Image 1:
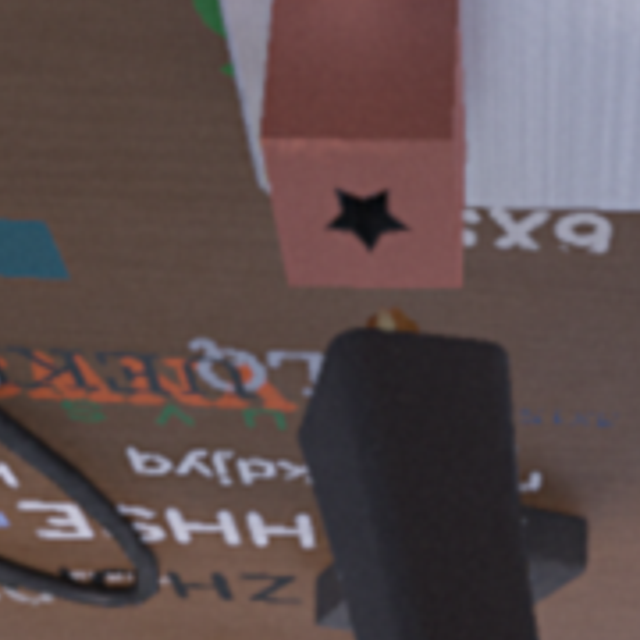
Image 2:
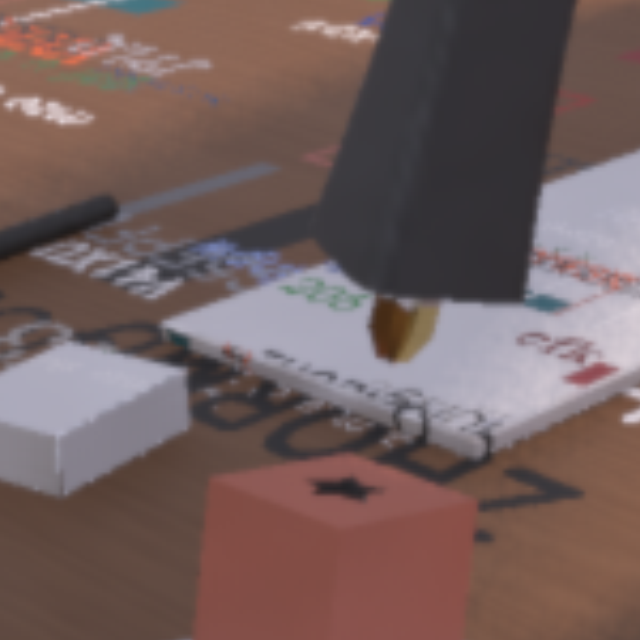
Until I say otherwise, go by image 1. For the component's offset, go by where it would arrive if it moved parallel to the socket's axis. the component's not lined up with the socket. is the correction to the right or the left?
to the left

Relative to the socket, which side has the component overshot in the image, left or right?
Right

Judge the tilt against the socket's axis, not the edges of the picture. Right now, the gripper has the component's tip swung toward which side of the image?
Left

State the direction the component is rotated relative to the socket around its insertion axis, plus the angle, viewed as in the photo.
clockwise, 21°

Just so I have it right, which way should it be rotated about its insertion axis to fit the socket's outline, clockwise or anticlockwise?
Anticlockwise

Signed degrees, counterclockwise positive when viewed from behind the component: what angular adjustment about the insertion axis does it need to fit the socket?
+21

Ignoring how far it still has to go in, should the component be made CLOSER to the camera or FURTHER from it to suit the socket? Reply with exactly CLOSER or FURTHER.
FURTHER

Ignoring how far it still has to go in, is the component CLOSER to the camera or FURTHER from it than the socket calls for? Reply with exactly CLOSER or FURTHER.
CLOSER

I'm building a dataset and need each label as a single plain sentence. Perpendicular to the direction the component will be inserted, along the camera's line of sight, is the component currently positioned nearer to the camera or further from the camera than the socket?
It is positioned nearer to the camera.
